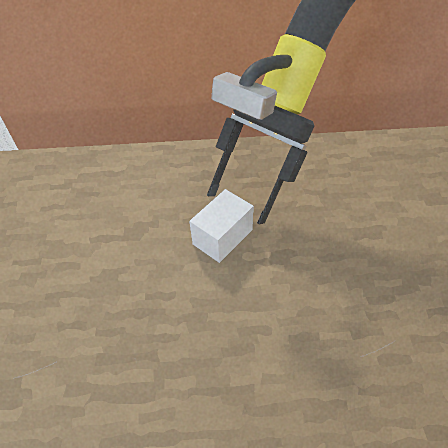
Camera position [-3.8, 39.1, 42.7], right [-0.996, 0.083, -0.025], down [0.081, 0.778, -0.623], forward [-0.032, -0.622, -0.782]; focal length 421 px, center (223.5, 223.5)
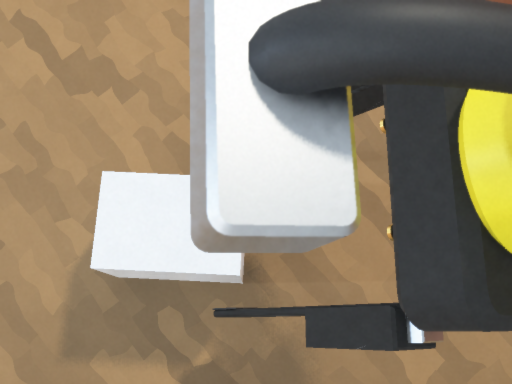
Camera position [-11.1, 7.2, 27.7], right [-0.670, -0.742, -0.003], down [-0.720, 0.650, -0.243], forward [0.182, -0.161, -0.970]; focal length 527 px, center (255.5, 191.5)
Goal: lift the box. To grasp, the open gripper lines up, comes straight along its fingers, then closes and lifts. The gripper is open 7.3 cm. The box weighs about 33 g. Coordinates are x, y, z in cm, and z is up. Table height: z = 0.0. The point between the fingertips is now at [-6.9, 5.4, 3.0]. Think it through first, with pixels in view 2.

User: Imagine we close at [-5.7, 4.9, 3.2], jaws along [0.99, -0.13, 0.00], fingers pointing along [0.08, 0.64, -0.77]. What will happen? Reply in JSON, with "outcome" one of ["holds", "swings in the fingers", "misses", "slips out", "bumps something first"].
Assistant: Open fingertips: [177, 144] and [262, 267]
Their height above the table: 3.2 cm
Way in: clear.
The fingers overlap it by 2.1 cm from their tips.
They meet a corner or a slope.
That's too steep for friction to hold.
Answer: {"outcome": "slips out"}
